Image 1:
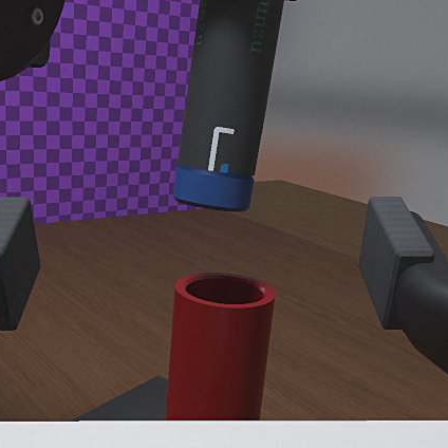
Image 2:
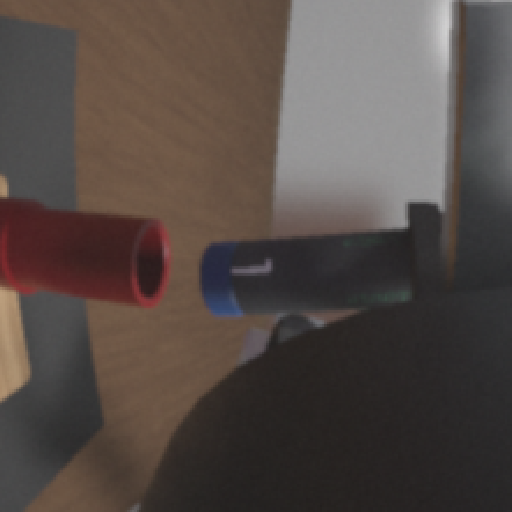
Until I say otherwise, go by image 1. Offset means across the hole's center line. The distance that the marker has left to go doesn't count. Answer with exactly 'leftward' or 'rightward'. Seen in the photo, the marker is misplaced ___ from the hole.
leftward
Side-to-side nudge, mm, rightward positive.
5.3 mm
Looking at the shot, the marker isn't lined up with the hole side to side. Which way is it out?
Left
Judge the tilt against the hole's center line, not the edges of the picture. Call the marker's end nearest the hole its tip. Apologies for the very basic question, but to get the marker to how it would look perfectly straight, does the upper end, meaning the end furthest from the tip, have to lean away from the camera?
No
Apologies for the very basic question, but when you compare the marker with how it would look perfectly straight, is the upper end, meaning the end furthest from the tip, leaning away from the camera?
Yes
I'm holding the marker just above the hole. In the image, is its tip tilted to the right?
No
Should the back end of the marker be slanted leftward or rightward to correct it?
It should be slanted leftward.
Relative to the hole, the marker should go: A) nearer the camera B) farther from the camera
A
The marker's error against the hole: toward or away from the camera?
Away
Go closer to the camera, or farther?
Closer.
